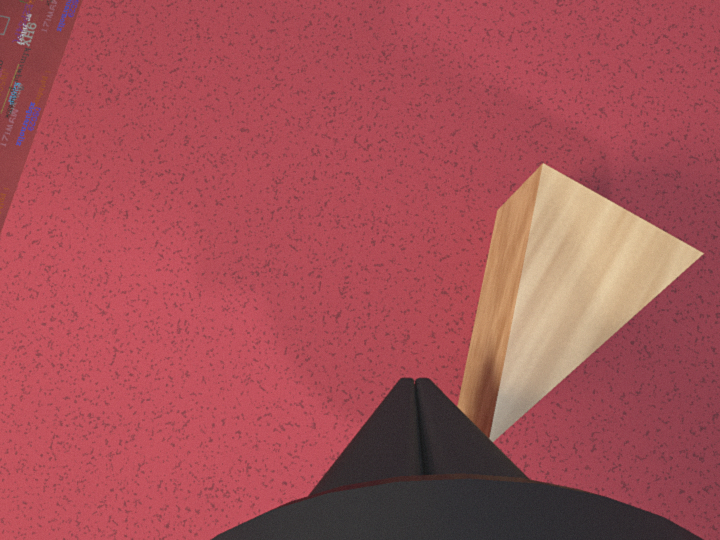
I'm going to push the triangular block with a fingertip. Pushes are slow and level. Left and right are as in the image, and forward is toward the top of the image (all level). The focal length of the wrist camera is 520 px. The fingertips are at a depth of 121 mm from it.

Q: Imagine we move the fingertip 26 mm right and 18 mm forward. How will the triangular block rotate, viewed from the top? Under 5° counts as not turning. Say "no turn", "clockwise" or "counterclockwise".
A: counterclockwise

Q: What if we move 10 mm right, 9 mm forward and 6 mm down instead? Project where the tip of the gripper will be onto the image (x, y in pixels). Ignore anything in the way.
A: (452, 357)

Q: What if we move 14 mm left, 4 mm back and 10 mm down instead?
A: (355, 412)
